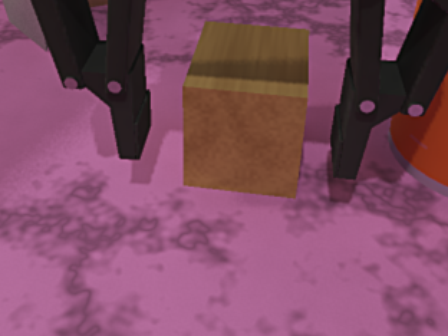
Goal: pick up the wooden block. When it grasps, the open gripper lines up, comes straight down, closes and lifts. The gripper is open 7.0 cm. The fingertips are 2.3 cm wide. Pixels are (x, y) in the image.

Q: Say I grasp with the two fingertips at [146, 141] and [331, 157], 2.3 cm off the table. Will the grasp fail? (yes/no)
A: no
